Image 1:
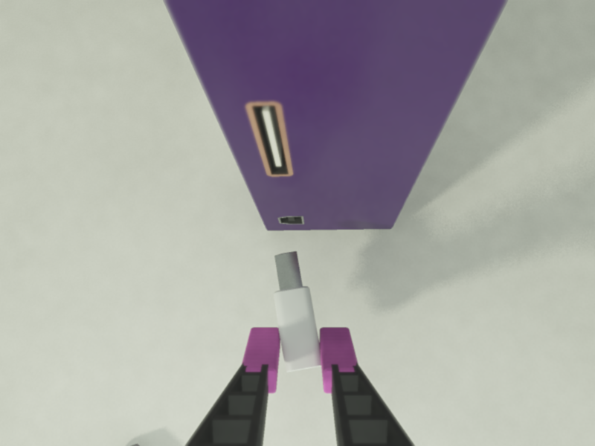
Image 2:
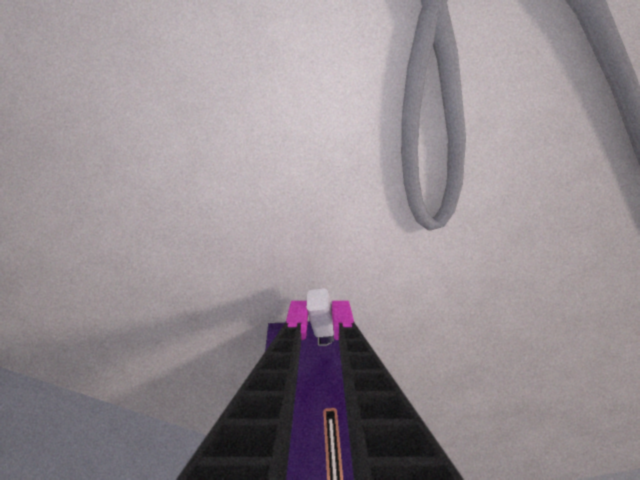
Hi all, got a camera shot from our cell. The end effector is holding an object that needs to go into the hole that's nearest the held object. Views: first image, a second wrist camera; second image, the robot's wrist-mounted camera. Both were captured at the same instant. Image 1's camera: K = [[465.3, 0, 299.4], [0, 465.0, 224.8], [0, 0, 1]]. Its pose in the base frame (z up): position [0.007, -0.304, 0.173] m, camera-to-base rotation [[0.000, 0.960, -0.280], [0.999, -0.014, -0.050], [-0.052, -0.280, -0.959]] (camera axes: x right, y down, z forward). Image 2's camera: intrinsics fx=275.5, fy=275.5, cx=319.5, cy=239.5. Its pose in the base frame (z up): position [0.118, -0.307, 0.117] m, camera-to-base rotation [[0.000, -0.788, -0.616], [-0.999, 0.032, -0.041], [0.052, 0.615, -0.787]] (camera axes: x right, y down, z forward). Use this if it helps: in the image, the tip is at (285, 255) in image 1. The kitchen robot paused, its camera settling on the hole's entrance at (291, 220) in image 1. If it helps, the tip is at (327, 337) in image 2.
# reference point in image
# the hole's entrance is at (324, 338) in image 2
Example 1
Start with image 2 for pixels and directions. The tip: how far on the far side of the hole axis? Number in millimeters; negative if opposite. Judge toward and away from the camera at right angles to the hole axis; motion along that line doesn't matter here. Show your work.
Image 2: tip at (327, 337), hole at (324, 338)
Image 1: tip at (285, 255), hole at (291, 220)
Let g be the gap along the axis, d the offset away from image 2's camera, and s the offset to the right in image 2
s ≈ 1.8 mm
In image 2 it looks 0.7 mm out along the axis: 0.53 g + 0.84 d - 0.01 s = 0.7
In image 1 it looks 11.6 mm out along the axis: 0.96 g + 0.29 d - 0.01 s = 11.6
Solving: g = 14.6 mm, d = -8.4 mm
So: -8.4
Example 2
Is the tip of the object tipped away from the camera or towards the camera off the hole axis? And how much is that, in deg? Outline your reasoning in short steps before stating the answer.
Tip at (327, 337)
30 mm back along its center line: (319, 306)
If it were straight, that would be at (328, 304)
The difference has a component of 1.8 px towards the camera
At about 1.56 px/mm, that's 1.8 / 1.56 = 1.2 mm
Its back end leans asin(1.2 / 30) = 2° that way, so its tip points away from the camera
So: away, 2°
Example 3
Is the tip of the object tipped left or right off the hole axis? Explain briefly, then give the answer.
Tip at (327, 337)
30 mm back along its center line: (319, 306)
If it were straight, that would be at (328, 304)
The difference has a component of 9.5 px left
At about 1.94 px/mm, that's 9.5 / 1.94 = 4.9 mm
Its back end leans asin(4.9 / 30) = 9° that way, so its tip points right
So: right
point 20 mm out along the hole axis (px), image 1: (290, 276)
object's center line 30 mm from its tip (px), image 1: (301, 349)
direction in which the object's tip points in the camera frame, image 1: [-0.16, -0.94, 0.31]
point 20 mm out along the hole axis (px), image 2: (325, 319)
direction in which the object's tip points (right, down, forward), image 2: [0.16, 0.76, 0.63]
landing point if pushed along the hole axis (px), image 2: (327, 350)
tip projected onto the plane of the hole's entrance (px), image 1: (286, 212)
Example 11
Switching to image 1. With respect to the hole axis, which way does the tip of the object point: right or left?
left
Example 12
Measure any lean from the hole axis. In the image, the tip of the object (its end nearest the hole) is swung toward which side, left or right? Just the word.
left
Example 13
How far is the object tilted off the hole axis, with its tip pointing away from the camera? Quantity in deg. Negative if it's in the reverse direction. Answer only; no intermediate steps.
2
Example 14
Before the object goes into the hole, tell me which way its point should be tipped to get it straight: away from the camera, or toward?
Toward
